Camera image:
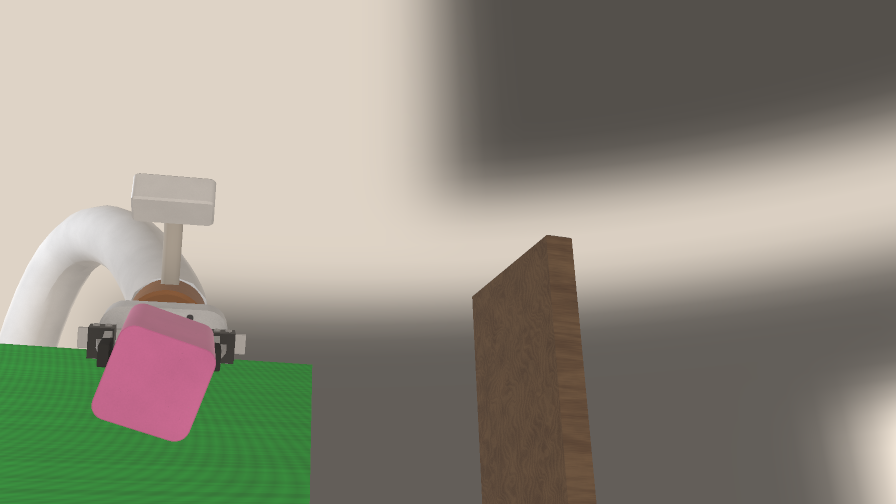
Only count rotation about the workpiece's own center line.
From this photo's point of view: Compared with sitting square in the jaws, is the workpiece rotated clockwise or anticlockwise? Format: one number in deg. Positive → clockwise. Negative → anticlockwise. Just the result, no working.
+17
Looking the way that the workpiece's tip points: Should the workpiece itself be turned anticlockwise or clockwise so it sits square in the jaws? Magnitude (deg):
clockwise, 17°
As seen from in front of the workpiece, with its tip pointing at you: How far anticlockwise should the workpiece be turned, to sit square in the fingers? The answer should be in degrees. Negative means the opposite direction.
+17
